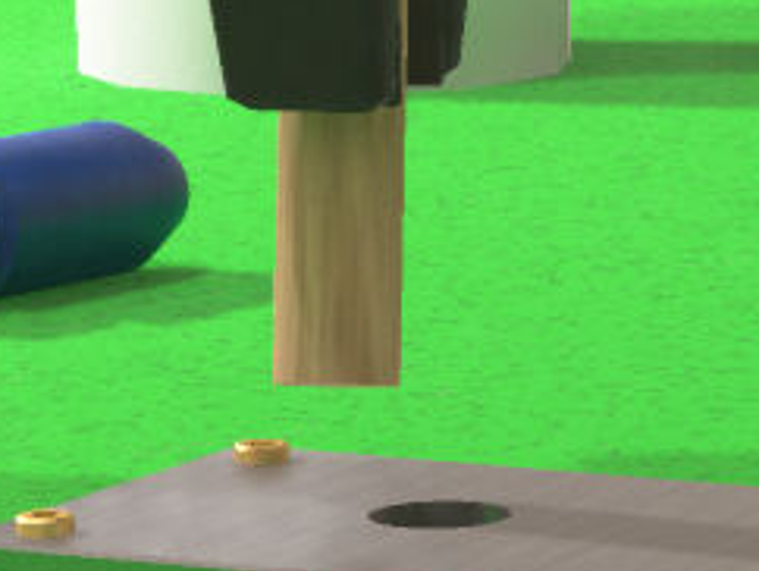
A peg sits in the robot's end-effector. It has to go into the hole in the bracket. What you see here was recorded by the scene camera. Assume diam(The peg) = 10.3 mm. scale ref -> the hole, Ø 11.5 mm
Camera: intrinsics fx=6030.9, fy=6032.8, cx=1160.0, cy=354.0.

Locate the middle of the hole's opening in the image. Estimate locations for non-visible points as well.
[439, 514]
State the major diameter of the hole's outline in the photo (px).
144
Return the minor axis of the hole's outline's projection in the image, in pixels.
28
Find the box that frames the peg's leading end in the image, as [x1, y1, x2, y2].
[273, 382, 399, 387]
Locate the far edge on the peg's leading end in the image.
[336, 387]
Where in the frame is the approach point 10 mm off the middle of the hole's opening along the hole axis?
[437, 391]
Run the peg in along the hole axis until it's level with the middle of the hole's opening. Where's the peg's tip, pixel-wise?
[338, 494]
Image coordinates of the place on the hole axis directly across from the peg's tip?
[437, 403]
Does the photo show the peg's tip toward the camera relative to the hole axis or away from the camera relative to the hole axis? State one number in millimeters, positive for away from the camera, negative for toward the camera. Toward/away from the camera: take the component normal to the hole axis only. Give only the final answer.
+9.6
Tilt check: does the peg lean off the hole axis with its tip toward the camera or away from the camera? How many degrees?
12° toward
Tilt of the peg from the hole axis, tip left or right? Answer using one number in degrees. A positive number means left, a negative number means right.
+2
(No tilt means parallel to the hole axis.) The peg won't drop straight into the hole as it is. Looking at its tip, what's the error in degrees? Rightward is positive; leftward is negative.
-2°
